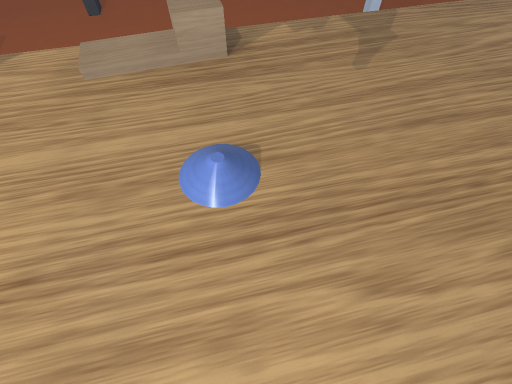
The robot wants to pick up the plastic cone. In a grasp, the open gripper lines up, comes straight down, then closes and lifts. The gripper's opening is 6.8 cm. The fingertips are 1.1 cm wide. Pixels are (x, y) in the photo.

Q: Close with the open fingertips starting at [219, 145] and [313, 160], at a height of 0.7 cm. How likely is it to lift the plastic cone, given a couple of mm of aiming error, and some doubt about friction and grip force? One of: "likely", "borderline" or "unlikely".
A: unlikely
